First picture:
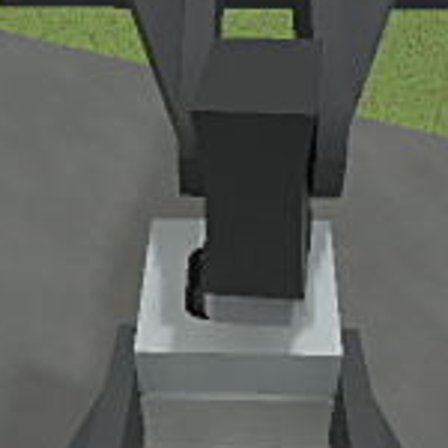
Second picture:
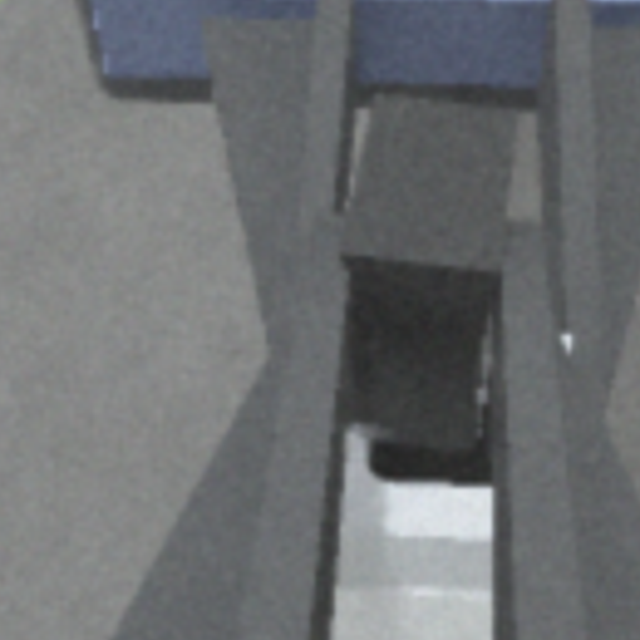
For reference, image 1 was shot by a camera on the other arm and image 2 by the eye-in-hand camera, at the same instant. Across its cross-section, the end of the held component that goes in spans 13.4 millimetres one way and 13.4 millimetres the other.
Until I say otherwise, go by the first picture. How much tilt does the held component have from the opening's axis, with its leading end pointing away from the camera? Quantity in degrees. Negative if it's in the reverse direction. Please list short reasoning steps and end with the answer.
Leading end at [257, 294]
30 mm back along its center line: [260, 82]
If it were straight, that would be at [267, 96]
The difference has a component of 14.5 px away from the camera
At about 4.84 px/mm, that's 14.5 / 4.84 = 3.0 mm
Its back end leans asin(3.0 / 30) = 6° that way, so its leading end points toward the camera
Answer: -6

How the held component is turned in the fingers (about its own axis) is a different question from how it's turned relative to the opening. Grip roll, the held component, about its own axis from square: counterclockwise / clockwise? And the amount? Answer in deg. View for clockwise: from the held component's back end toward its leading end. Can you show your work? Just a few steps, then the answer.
Across its leading end, its midline runs from [212, 291] to [304, 297]
Square in the fingers, that would run from [211, 294] to [304, 294]
So it's rolled about 6° clockwise
Answer: 6° clockwise

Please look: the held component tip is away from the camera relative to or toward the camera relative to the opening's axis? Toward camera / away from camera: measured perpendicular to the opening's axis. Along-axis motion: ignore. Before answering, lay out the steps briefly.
The first picture: leading end at [257, 294], opening at [239, 281]
The second picture: leading end at [418, 393], opening at [442, 426]
Let g be the gap along the axis, d the offset away from the first picture's camera, and s the offset to the right in the first picture
s ≈ 2.7 mm
In the first picture it looks -1.8 mm out along the axis: 0.73 g + 0.69 d - 0.01 s = -1.8
In the second picture it looks 3.2 mm out along the axis: 0.65 g - 0.76 d - 0.01 s = 3.2
Solving: g = 0.9 mm, d = -3.5 mm
Answer: toward

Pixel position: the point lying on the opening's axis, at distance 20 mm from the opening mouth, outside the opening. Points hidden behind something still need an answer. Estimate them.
[241, 161]

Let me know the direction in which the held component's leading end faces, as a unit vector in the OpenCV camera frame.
[0.03, 0.72, 0.69]

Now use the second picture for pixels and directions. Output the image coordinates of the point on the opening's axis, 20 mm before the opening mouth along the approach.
[450, 284]

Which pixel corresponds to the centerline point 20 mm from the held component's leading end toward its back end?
[427, 265]

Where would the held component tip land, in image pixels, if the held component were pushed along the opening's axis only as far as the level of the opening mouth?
[418, 399]

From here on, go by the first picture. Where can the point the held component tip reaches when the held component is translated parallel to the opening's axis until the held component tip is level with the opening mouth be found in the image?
[257, 299]

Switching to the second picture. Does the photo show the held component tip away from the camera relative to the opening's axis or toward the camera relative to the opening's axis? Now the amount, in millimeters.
3.5 mm away

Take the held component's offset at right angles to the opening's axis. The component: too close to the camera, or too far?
Too far

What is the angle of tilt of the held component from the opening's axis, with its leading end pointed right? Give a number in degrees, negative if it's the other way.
-1
